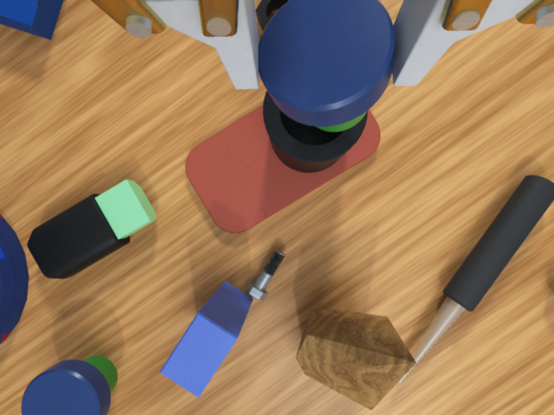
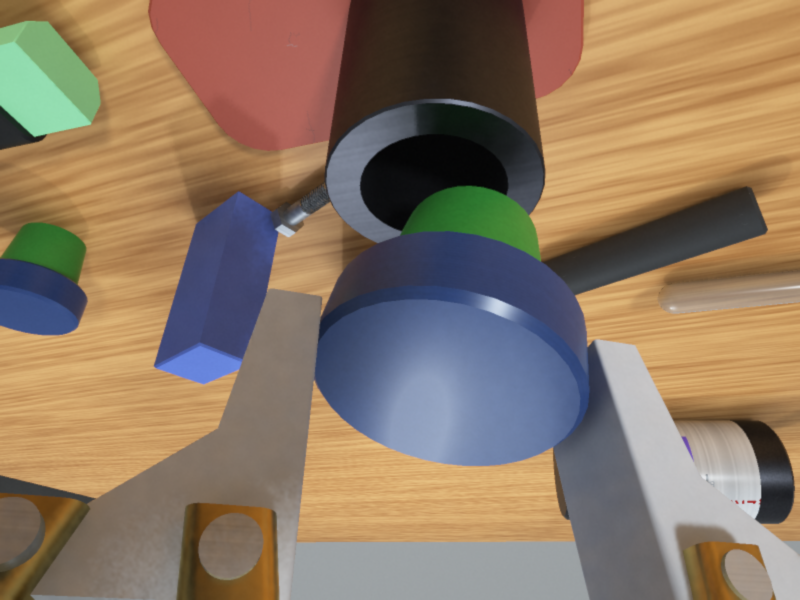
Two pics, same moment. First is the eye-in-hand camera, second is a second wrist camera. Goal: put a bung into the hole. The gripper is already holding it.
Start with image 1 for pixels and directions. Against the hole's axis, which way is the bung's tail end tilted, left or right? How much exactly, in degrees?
Left, 13°
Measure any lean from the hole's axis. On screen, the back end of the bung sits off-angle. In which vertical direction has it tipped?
Up
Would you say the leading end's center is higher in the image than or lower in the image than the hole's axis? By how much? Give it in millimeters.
Higher, 0.4 mm
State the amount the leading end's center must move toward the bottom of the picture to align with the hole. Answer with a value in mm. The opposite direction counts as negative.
0.4
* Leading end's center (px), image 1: [336, 100]
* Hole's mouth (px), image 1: [315, 109]
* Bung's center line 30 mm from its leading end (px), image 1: [322, 46]
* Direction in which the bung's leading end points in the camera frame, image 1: [0.27, 0.18, 0.95]
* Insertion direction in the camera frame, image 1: [0.04, -0.01, 1.00]
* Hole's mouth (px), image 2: [433, 191]
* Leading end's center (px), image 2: [470, 243]
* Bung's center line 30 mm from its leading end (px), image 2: [441, 391]
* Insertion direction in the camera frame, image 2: [0.04, -0.86, 0.51]
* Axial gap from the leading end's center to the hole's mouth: 9.8 mm
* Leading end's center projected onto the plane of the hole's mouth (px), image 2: [468, 197]
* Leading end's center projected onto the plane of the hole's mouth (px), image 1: [333, 108]
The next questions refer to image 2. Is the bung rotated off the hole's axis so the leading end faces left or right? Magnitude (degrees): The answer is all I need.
Right, 9°
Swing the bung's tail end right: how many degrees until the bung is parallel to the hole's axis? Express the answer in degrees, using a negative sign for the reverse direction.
9
